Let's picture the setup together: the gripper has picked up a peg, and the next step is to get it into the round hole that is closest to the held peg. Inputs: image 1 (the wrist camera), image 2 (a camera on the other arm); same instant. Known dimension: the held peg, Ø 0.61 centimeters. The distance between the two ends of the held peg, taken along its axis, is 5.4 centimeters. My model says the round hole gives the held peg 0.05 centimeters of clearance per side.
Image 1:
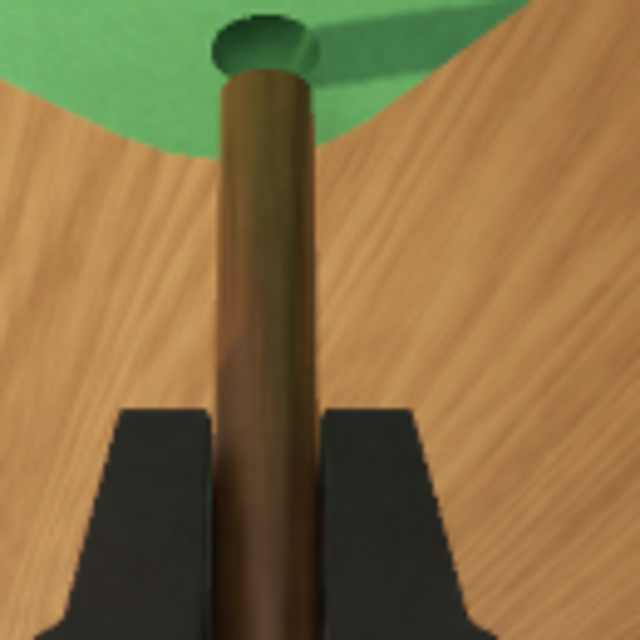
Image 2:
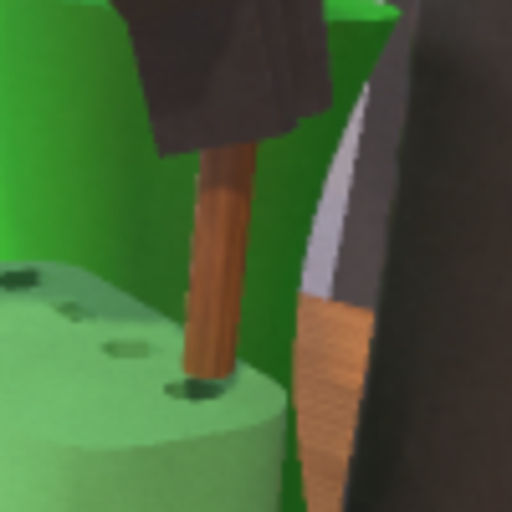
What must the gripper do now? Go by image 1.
Swing the peg's tail end 2.2° toward the camera, pivoting on its tip. Move the peg 1.4 mm toward the camera. Then push it straight in.
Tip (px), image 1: x=266, y=97
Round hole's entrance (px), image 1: x=265, y=51
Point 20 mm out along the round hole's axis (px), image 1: x=266, y=308
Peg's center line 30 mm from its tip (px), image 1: x=265, y=524
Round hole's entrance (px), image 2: x=194, y=390
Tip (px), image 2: x=207, y=369
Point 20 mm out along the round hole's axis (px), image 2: x=204, y=219
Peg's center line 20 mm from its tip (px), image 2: x=224, y=197
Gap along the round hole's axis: 2.7 mm
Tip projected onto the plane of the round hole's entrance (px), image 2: x=206, y=391
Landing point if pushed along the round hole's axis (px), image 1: x=266, y=66
